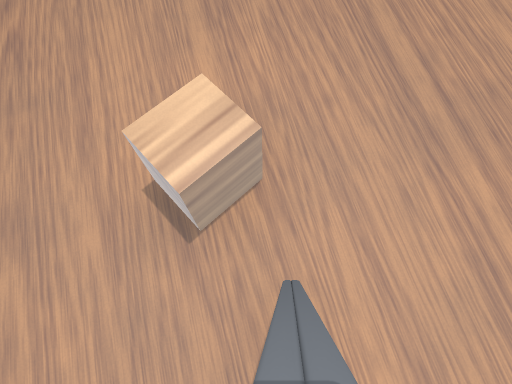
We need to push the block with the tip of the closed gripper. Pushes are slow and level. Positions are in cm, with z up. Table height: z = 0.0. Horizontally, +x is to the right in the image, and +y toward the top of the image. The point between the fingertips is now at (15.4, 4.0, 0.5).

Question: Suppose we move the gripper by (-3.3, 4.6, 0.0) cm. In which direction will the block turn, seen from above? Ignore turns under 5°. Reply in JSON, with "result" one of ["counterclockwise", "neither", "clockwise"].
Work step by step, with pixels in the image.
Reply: The push goes from (290, 286) to (212, 179).
In the image, it goes mostly up.
The center of mass is at (201, 157). Projected to the push's height, it's at (207, 174).
The push's line passes through the center of mass.
Pushing up, through the center of mass, slides it with almost no turn.
Answer: {"result": "neither"}

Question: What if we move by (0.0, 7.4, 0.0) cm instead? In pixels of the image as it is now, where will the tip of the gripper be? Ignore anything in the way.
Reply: (285, 125)

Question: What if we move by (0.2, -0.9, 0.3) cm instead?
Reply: (298, 311)

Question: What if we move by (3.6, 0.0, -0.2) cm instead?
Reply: (383, 286)
